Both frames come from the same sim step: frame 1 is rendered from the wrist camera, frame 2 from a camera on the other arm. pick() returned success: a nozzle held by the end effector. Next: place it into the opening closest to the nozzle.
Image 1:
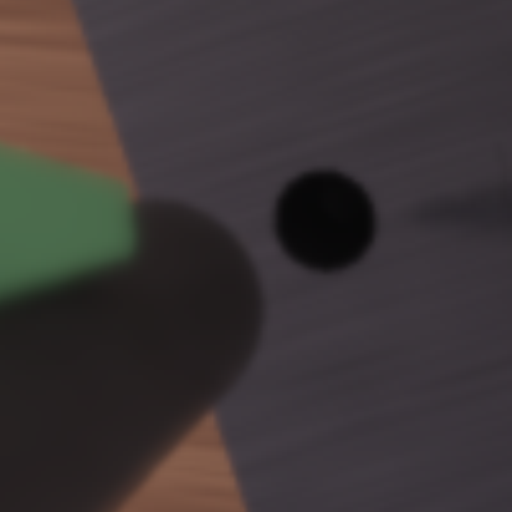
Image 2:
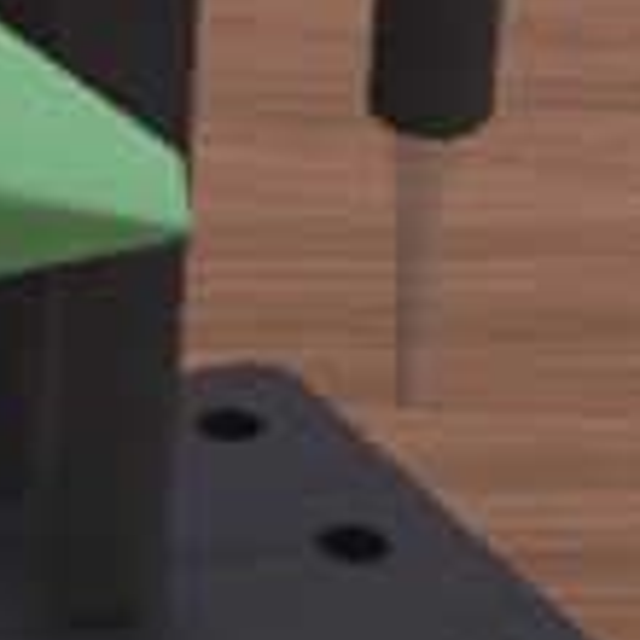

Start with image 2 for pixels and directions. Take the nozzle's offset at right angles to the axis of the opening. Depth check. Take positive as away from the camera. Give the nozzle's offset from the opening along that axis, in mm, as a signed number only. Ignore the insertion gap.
+1
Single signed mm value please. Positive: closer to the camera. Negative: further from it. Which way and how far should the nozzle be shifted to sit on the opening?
1
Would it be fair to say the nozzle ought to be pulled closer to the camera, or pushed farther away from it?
pulled
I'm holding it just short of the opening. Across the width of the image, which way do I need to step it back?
To the left.
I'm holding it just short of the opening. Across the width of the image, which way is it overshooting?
To the right.
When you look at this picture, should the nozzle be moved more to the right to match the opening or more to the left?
left
